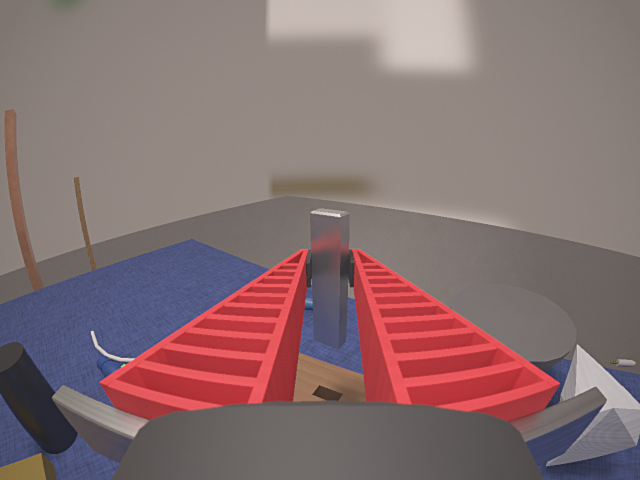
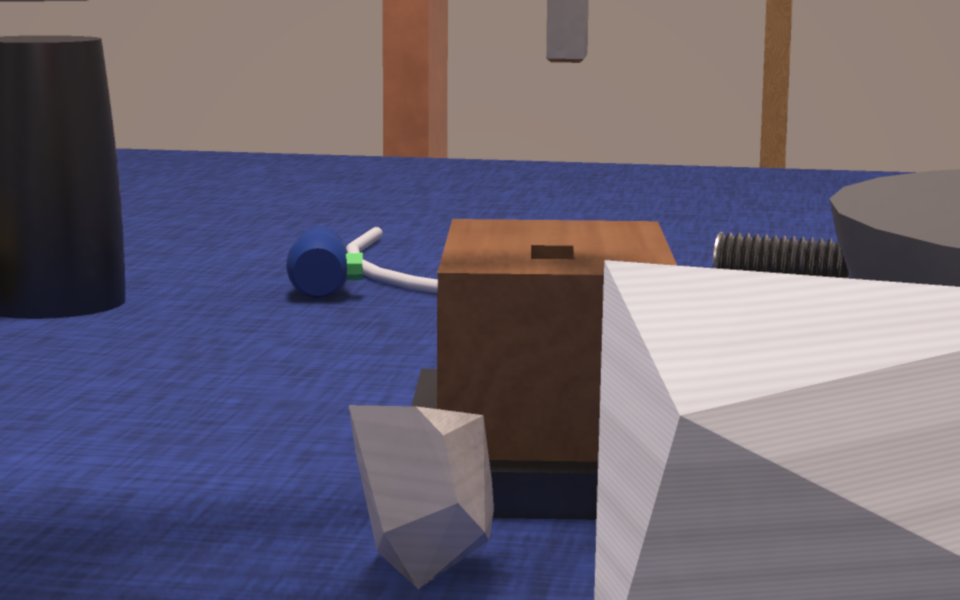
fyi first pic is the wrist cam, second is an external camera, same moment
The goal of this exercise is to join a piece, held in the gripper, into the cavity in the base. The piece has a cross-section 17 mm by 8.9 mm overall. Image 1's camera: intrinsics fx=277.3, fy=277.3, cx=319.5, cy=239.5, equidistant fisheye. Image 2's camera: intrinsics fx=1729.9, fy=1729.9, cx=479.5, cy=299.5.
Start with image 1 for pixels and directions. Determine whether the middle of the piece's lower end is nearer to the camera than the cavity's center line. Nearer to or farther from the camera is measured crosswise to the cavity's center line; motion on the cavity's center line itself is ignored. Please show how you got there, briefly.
Image 1: tip at (329,342), cavity at (327,394)
Image 2: tip at (567,60), cavity at (552,252)
Let g be the gap along the axis, d the offset away from image 1's camera, and s the offset to the right in image 1
s ≈ 1.4 mm
In image 1 it looks 31.6 mm out along the axis: 0.64 g + 0.77 d = 31.6
In image 2 it looks 45.7 mm out along the axis: 0.98 g + 0.08 d - 0.16 s = 45.7
Solving: g = 46.7 mm, d = 2.2 mm
Final answer: No
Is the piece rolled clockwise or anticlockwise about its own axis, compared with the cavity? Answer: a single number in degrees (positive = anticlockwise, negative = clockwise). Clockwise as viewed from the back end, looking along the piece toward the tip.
-4
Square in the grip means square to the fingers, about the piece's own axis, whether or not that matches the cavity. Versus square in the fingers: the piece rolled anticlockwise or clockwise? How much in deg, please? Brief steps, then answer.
Across its tip, its midline runs from (319,338) to (340,346)
Square in the fingers, that would run from (317,342) to (342,342)
So it's rolled about 32° clockwise
Final answer: 32° clockwise
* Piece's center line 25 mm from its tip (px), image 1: (329,307)
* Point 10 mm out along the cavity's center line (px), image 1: (327,385)
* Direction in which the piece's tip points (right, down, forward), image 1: [0.02, 0.95, 0.31]
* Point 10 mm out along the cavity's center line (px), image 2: (553,211)
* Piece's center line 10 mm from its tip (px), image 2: (567,17)
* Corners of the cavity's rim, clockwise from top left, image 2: (530,245), (573,245), (575,259), (530,258)
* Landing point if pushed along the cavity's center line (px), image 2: (563,252)
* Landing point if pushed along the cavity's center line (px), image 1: (329,391)
